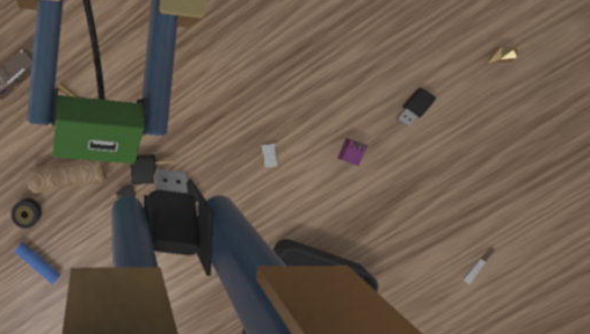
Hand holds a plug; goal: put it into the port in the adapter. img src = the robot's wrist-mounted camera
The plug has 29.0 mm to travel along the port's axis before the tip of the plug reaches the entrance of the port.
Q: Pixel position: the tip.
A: (169, 173)
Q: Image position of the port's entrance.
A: (103, 145)
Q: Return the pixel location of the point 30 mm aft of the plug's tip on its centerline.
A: (173, 237)
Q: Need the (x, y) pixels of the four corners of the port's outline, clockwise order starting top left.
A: (90, 141), (116, 143), (115, 150), (89, 148)
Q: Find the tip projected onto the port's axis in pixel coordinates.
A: (103, 195)
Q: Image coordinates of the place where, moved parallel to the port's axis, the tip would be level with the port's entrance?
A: (162, 123)
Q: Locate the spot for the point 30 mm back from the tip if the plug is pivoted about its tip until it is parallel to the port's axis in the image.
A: (178, 238)
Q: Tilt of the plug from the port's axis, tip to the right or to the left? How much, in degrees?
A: right, 3°
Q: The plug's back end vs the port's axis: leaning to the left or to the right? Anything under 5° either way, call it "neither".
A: neither
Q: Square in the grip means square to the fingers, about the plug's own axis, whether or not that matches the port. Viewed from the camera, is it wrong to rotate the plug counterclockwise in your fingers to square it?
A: No
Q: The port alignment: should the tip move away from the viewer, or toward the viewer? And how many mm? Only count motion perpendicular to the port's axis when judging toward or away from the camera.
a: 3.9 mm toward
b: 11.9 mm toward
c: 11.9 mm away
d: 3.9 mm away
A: c
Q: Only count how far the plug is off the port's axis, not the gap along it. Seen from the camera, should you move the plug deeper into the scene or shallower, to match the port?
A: Deeper
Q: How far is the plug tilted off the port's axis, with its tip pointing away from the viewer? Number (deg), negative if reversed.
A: 1
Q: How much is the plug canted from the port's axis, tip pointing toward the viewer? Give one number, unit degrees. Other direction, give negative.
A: -1
